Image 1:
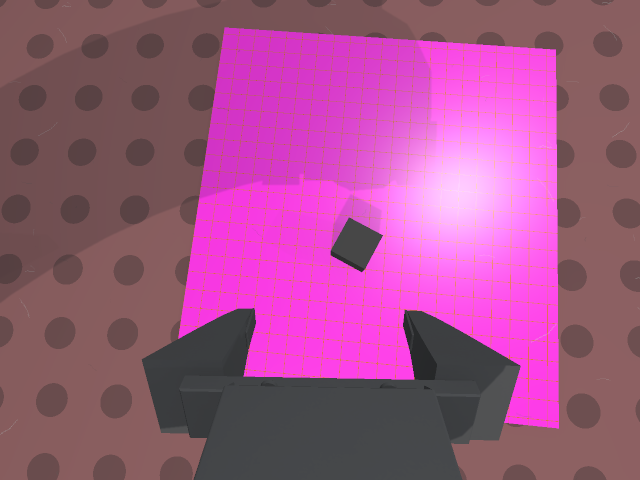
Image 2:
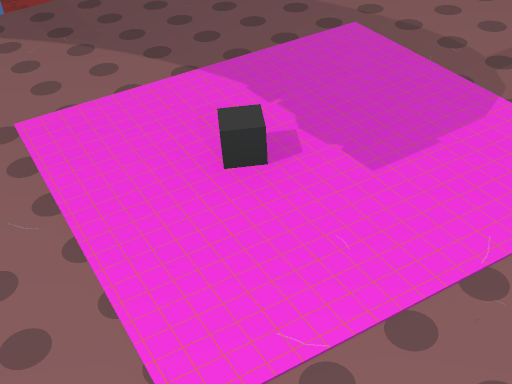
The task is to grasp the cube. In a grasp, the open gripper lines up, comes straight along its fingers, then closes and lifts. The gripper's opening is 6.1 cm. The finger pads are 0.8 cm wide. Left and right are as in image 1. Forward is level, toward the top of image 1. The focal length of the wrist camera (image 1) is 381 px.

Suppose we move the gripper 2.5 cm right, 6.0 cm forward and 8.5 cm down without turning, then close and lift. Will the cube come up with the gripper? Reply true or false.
false
